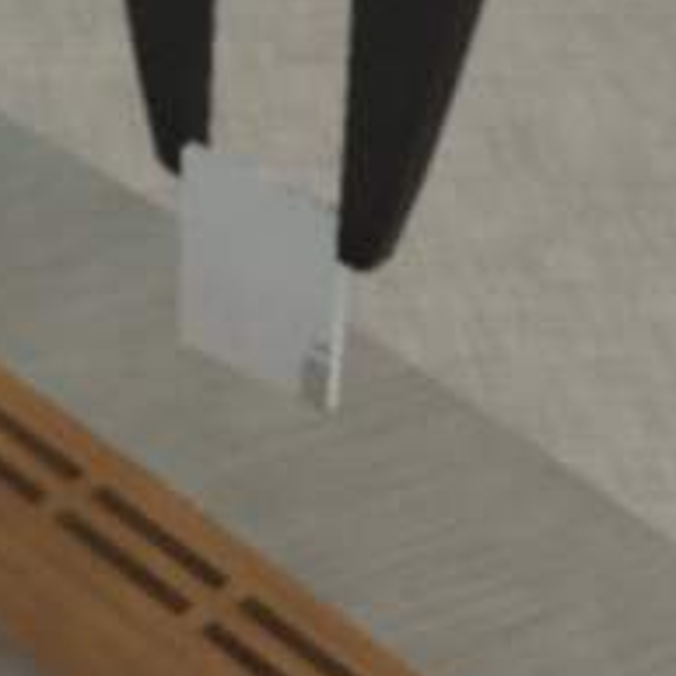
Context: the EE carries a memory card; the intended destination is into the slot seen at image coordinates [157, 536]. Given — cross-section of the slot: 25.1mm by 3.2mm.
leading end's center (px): (256, 373)
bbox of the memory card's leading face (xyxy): [179, 334, 335, 414]
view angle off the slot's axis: 45°
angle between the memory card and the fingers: 0°
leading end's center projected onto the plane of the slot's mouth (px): (251, 467)
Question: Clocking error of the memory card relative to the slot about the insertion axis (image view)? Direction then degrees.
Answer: CCW 10 deg
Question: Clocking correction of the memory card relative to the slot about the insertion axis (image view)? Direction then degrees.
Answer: CW 10 deg
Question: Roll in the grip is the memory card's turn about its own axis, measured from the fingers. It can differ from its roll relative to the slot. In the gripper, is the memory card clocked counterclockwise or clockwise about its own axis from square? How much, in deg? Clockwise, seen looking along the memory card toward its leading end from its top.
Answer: 6° counterclockwise
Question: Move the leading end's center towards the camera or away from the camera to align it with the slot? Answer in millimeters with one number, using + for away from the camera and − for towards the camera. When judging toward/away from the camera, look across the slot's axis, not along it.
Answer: -14.4
